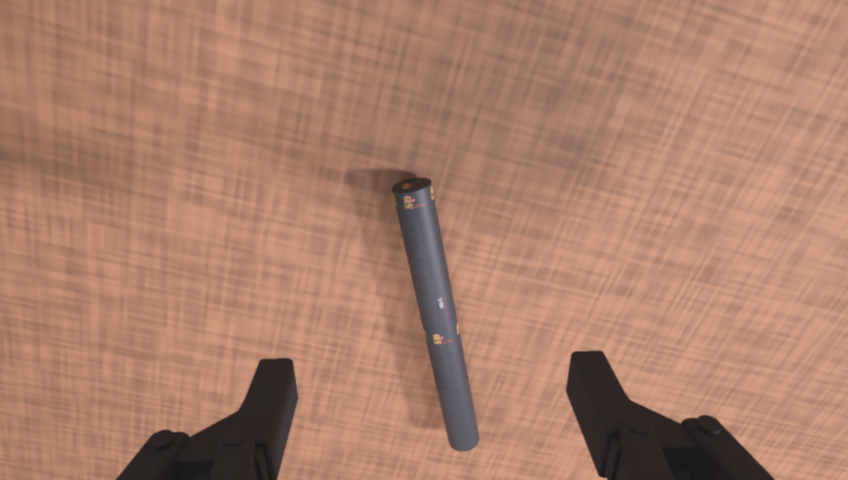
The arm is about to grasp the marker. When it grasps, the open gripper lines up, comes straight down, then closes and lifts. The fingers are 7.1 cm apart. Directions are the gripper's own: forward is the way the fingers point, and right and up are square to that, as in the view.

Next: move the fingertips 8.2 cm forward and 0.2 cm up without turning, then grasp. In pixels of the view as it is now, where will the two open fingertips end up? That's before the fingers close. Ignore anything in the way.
(333, 234) and (511, 231)

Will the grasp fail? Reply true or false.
true
